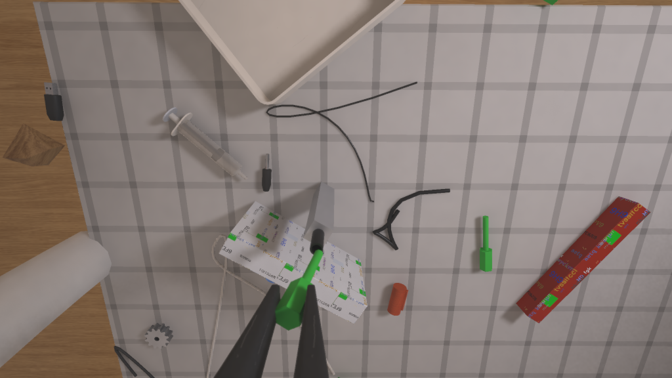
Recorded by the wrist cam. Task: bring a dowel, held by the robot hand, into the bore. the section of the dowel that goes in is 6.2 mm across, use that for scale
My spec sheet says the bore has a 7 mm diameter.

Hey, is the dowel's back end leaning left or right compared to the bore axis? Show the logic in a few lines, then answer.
Leading end at (318, 253)
50 mm back along its center line: (298, 295)
If it were straight, that would be at (314, 296)
The difference has a component of 15.4 px left
At about 1.78 px/mm, that's 15.4 / 1.78 = 8.7 mm
Its back end leans asin(8.7 / 50) = 10° that way, so its leading end points right
Answer: left

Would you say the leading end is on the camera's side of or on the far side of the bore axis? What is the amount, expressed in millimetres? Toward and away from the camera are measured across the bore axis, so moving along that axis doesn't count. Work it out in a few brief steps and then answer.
Leading end at (318, 253), bore at (316, 249)
Gap along the axis ≈ 0.9 mm
Pushed straight in, it lands at (318, 253)
Its miss has a component of 3.6 px away from the camera
Scale that way ≈ 1.25 px/mm
Offset = 3.6 / 1.25 = 2.9 mm
Answer: far side, 2.9 mm

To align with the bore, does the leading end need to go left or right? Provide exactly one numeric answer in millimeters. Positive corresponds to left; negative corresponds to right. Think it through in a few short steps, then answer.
Leading end at (318, 253), bore at (316, 249)
Gap along the axis ≈ 0.9 mm
Pushed straight in, it lands at (318, 253)
Its miss has a component of 2.9 px right
Scale that way ≈ 1.39 px/mm
Offset = 2.9 / 1.39 = 2.1 mm
Answer: 2.1

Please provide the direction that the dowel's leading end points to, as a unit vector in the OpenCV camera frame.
[0.17, -0.27, 0.95]

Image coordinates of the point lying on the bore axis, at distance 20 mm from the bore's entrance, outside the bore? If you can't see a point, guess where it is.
(314, 263)
